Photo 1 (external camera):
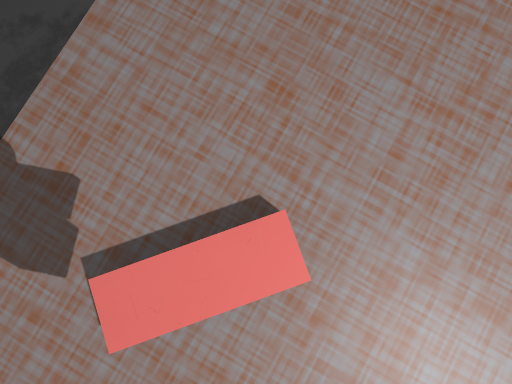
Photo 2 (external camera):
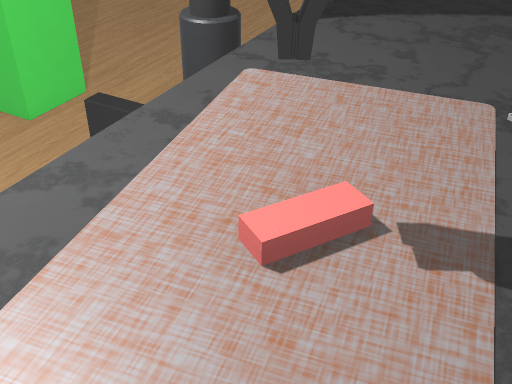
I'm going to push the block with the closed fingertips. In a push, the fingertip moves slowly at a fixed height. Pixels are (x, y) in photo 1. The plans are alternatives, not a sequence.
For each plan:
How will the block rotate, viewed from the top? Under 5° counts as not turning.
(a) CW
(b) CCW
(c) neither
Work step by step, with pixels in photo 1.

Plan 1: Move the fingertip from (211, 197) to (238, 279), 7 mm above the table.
Center of mass: (203, 277)
Looking along the push, its line passes 16 mm left of the center of mass.
Pushing on the left turns it clockwise.
Answer: a

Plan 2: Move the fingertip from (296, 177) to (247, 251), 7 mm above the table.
Center of mass: (203, 277)
Looking along the push, its line passes 11 mm left of the center of mass.
Pushing on the left turns it clockwise.
Answer: a

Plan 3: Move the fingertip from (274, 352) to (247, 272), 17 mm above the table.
Center of mass: (203, 277)
Looking along the push, its line passes 21 mm right of the center of mass.
Pushing on the right turns it counterclockwise.
Answer: b

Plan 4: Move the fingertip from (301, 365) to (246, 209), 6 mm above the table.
Center of mass: (203, 277)
Looking along the push, its line passes 31 mm right of the center of mass.
Pushing on the right turns it counterclockwise.
Answer: b

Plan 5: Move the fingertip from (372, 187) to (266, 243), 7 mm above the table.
Center of mass: (203, 277)
The line of the push goes through the center of mass.
That leaves almost no lever to turn it.
Answer: c

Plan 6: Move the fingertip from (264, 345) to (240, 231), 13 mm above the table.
Center of mass: (203, 277)
Looking along the push, its line passes 22 mm right of the center of mass.
Pushing on the right turns it counterclockwise.
Answer: b

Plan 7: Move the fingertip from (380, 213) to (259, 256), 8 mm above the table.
Center of mass: (203, 277)
The line of the push goes through the center of mass.
That leaves almost no lever to turn it.
Answer: c

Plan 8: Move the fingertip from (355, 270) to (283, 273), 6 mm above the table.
Center of mass: (203, 277)
The line of the push goes through the center of mass.
That leaves almost no lever to turn it.
Answer: c
